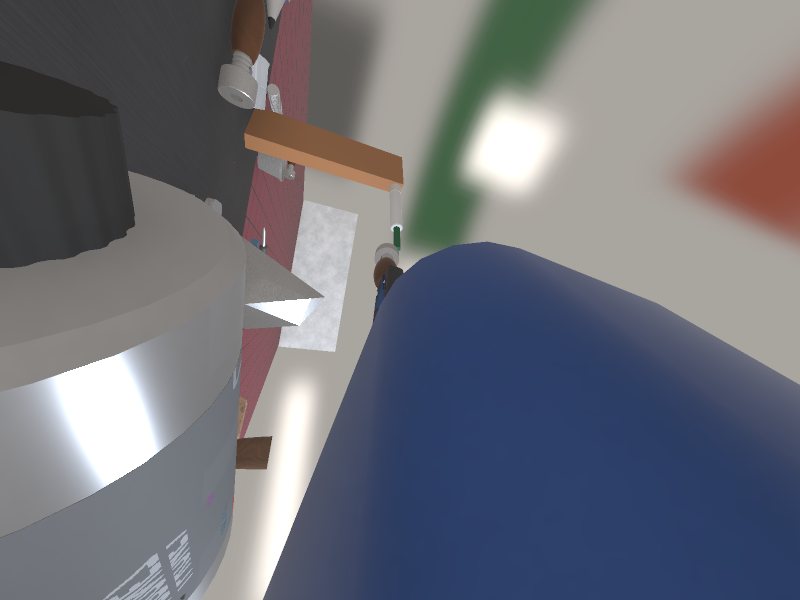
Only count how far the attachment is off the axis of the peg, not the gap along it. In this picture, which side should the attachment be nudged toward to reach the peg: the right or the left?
It should be nudged toward the right.
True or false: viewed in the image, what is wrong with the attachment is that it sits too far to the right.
False
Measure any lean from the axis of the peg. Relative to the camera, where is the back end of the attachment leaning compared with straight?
Toward the camera
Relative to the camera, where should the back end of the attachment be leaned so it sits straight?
Away from the camera
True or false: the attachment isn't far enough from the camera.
True
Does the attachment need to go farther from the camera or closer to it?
Farther from the camera, by 5.3 mm.
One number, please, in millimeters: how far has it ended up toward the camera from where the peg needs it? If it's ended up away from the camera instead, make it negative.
+5.3 mm
